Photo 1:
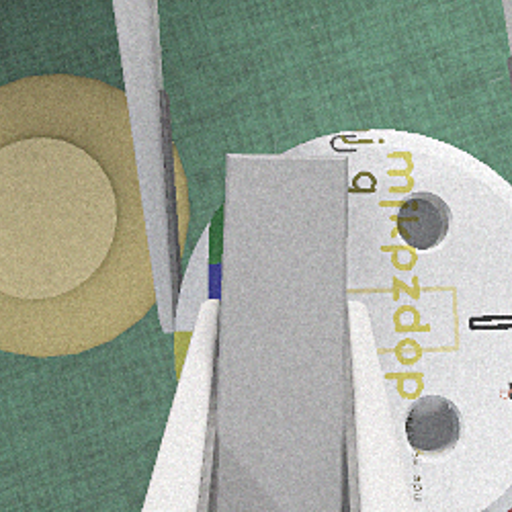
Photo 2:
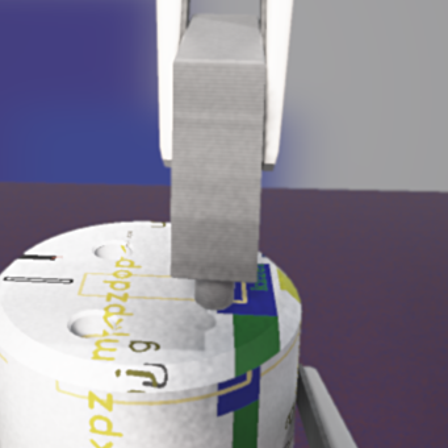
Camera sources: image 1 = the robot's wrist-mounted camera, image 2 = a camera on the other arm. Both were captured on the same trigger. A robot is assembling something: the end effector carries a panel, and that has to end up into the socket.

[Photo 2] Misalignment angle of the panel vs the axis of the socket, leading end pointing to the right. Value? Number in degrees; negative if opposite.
0
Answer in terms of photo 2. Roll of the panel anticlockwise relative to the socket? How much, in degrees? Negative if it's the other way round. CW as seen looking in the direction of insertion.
-2
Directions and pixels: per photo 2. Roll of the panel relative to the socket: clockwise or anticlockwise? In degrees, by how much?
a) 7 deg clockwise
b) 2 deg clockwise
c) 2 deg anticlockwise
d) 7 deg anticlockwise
b
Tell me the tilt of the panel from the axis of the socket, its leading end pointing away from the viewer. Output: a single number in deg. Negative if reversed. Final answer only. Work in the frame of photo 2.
0
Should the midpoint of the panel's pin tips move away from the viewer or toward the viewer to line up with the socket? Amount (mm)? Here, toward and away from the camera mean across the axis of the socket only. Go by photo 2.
0.9 mm toward
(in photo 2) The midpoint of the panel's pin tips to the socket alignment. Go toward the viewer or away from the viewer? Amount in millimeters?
0.9 mm toward
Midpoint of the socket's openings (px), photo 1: (428, 323)
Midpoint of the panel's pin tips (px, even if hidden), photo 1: (282, 345)
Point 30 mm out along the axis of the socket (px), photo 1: (463, 337)
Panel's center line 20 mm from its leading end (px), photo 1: (282, 358)
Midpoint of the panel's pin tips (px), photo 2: (216, 263)
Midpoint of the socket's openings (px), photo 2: (104, 283)
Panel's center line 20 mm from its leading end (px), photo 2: (219, 144)
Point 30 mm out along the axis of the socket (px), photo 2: (101, 102)
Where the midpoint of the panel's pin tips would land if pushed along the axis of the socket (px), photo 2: (215, 281)
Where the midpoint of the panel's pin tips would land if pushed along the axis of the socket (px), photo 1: (283, 344)
